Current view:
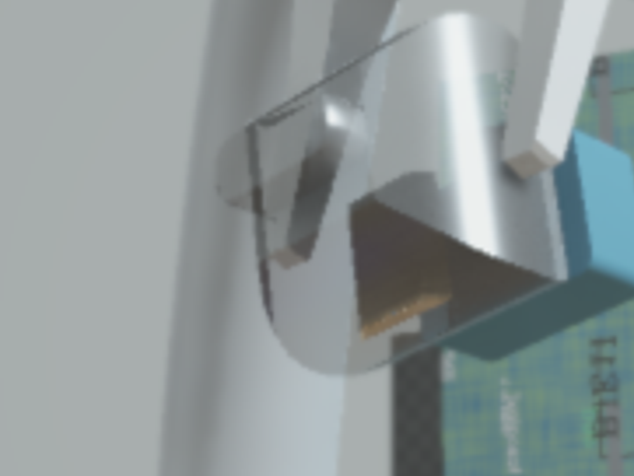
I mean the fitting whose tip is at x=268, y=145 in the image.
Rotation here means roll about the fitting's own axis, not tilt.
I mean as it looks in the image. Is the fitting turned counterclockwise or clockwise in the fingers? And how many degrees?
6 degrees counterclockwise
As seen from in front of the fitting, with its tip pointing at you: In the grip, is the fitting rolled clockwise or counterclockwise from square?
Counterclockwise
